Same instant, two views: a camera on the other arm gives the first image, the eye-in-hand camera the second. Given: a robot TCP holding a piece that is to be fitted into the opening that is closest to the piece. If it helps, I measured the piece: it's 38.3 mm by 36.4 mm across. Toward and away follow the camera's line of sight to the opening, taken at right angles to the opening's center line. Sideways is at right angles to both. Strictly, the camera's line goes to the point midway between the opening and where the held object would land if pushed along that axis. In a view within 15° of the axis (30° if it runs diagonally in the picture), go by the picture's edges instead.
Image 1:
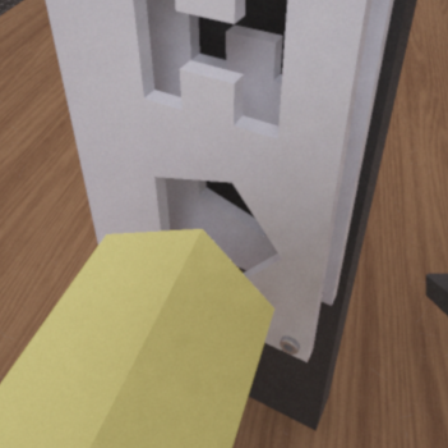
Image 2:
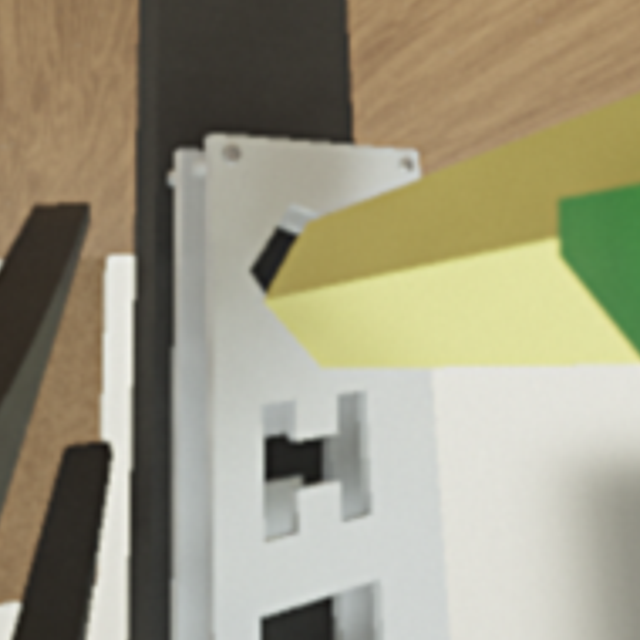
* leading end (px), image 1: (186, 283)
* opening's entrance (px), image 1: (210, 230)
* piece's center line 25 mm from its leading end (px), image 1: (132, 391)
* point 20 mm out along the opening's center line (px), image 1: (168, 286)
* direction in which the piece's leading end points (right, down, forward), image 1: [0.31, -0.56, 0.77]
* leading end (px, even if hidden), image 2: (334, 291)
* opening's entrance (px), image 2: (312, 269)
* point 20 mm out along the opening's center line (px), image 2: (349, 261)
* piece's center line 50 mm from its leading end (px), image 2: (423, 274)
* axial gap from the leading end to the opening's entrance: 22 mm
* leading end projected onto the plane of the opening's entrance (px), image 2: (292, 298)
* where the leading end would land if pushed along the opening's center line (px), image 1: (233, 217)
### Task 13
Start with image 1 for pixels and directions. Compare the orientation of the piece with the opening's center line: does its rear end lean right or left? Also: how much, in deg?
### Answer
right, 8°
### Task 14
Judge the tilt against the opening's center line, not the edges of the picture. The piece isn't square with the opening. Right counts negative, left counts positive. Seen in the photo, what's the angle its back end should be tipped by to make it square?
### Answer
8°
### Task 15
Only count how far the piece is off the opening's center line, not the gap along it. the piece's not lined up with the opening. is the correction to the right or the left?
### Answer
to the left
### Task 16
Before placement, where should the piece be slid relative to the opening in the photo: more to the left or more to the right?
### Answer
It should be slid more to the left.
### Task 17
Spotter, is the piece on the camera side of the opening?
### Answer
Yes
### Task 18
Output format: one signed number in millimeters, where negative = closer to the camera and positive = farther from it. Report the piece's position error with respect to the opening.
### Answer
-10
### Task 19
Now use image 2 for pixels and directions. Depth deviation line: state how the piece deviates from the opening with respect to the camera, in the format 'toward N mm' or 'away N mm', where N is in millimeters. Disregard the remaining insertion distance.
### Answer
toward 8 mm
